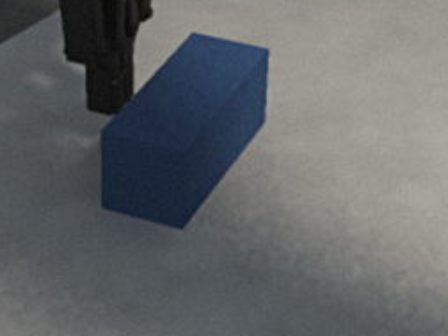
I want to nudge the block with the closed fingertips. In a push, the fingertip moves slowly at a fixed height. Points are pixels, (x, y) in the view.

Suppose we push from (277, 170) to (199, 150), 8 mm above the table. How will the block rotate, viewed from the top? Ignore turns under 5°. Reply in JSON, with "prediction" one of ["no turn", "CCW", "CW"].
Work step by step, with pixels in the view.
In the view, it goes mostly left.
The center of mass is at (187, 126). Projected to the push's height, it's at (187, 147).
The push's line passes through the center of mass.
Pushing left, through the center of mass, slides it with almost no turn.
Answer: {"prediction": "no turn"}
